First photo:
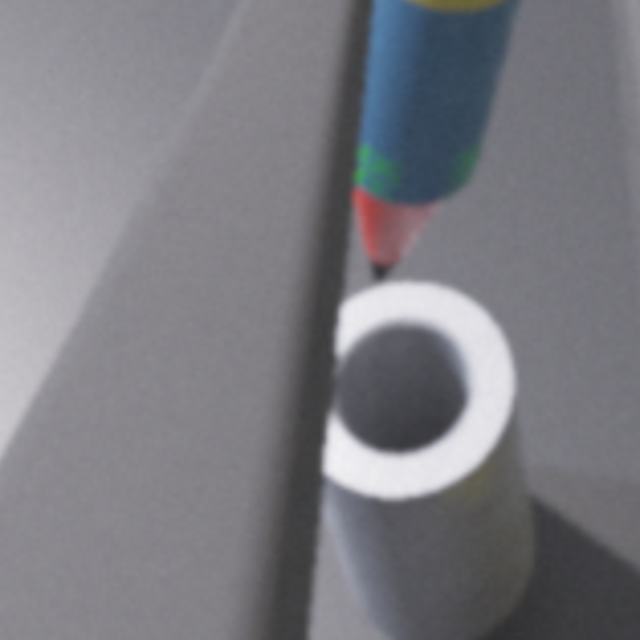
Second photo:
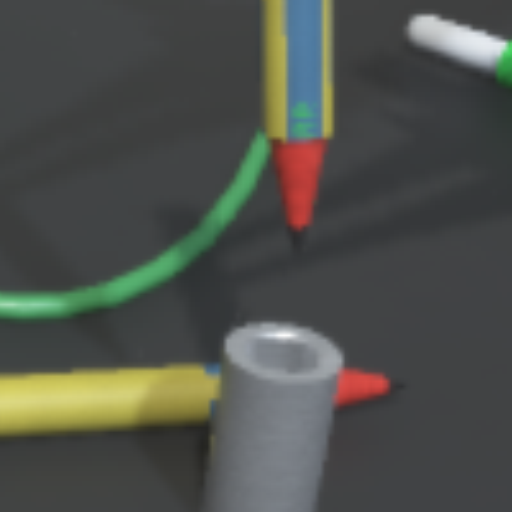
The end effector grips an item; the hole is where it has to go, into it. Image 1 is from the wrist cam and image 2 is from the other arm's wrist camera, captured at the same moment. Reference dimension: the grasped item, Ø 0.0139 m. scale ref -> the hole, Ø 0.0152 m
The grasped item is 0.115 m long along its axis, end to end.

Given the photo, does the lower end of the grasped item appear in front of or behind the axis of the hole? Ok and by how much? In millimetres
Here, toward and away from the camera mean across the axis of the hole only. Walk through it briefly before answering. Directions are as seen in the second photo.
The second photo: lower end at (298, 254), hole at (283, 352)
The first photo: lower end at (379, 276), hole at (402, 384)
Let g be the gap along the axis, d the offset away from the second photo's camera, and s the offset to the right in the second photo
s ≈ -0.3 mm
In the second photo it looks 19.4 mm out along the axis: 0.88 g + 0.47 d = 19.4
In the first photo it looks 10.6 mm out along the axis: 0.46 g - 0.75 d - 0.48 s = 10.6
Solving: g = 22.2 mm, d = -0.3 mm
Final answer: 0.3 mm in front
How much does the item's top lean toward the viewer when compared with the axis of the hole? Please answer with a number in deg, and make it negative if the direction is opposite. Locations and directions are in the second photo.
-9
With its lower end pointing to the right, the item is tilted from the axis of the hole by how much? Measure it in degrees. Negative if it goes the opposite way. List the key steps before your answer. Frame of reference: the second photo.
Lower end at (298, 254)
30 mm back along its center line: (296, 103)
If it were straight, that would be at (321, 111)
The difference has a component of 25.8 px to the left
At about 5.3 px/mm, that's 25.8 / 5.3 = 4.9 mm
Its top leans asin(4.9 / 30) = 9° that way, so its lower end points to the right
Final answer: 9
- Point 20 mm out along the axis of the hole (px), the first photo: (381, 291)
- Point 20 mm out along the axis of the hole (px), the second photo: (298, 263)
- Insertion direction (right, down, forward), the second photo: [-0.11, 0.82, 0.56]
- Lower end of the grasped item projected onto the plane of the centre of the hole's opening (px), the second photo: (282, 352)
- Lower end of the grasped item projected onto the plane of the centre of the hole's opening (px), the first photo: (402, 381)
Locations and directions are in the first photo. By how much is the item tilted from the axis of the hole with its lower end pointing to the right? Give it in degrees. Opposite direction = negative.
-13
